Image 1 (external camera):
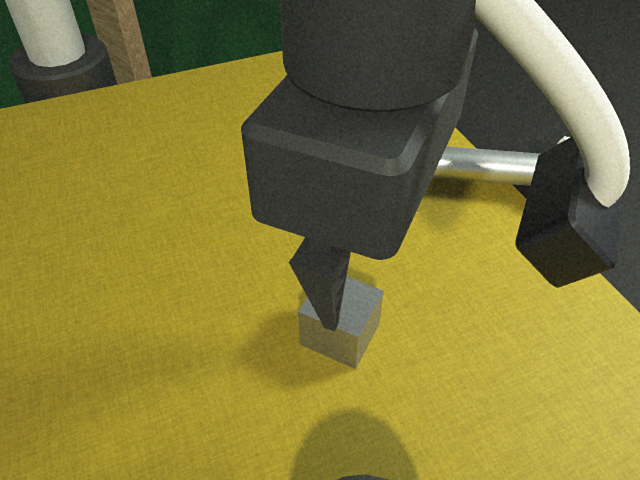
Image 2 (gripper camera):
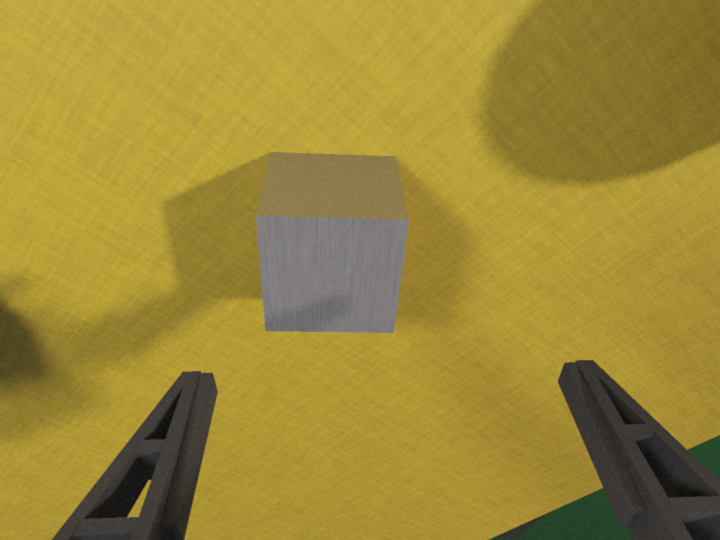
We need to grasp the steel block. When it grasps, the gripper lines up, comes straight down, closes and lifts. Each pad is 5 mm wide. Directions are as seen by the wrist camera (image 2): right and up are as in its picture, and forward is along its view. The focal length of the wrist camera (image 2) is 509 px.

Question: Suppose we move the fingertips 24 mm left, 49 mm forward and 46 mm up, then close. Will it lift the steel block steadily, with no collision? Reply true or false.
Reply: false
